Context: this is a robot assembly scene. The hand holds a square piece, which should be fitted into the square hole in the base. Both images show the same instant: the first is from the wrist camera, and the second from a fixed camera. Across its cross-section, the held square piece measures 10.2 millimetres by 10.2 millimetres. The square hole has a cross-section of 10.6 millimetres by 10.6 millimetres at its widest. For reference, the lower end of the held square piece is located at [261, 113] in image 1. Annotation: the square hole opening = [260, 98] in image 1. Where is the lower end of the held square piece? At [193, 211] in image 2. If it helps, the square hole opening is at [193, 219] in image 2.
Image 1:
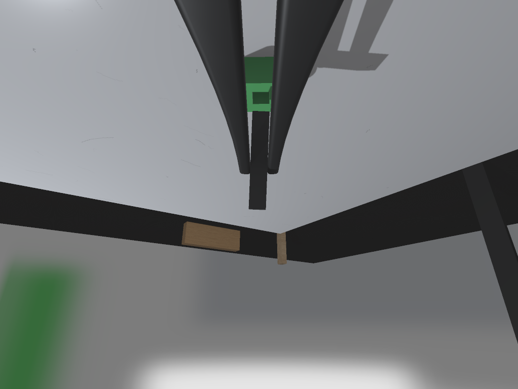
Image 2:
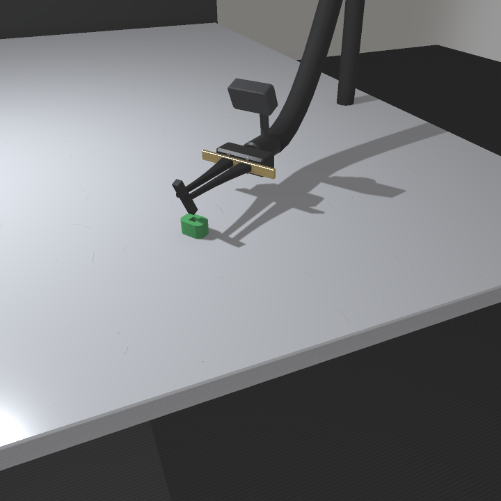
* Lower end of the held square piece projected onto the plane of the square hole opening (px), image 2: [193, 219]
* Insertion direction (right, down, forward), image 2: [0.01, 0.82, 0.57]
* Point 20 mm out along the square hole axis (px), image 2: [192, 206]
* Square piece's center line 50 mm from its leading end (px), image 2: [179, 186]
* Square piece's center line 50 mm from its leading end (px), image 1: [257, 195]
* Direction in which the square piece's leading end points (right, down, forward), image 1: [0.04, -1.00, -0.01]
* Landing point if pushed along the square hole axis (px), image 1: [260, 97]
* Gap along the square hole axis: 1.20 cm
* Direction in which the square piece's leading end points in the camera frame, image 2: [0.26, 0.58, 0.77]
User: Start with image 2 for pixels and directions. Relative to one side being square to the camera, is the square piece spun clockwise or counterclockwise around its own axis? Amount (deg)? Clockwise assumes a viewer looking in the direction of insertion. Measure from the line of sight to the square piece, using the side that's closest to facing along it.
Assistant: Hard to tell from this view: somewhere between 17° clockwise and 45° counterclockwise. A closer look or another angle would help.
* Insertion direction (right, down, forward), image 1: [0.00, -0.92, 0.39]
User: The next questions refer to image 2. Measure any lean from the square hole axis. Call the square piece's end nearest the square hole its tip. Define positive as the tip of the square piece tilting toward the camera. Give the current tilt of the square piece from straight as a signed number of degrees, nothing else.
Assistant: -16
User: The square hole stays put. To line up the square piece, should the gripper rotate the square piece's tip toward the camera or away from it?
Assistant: Rotate the tip 16° toward the camera.
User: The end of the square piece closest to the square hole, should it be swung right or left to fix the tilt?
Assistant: It should be swung left.
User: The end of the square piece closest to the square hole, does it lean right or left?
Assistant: It leans right.
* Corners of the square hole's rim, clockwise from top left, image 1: [252, 92], [269, 91], [269, 103], [252, 104]
